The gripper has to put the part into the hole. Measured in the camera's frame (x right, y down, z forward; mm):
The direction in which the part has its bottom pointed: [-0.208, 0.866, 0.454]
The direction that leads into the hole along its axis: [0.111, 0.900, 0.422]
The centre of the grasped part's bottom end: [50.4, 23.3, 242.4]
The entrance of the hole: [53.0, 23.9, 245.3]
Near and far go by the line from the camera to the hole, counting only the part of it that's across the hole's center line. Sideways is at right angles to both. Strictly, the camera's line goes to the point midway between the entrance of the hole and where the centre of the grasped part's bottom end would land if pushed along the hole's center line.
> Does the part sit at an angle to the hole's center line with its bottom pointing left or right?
Left
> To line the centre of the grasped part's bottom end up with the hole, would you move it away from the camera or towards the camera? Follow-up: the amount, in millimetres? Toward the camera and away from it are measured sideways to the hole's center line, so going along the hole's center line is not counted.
3 mm away
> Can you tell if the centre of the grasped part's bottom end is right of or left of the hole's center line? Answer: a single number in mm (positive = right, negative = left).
-2
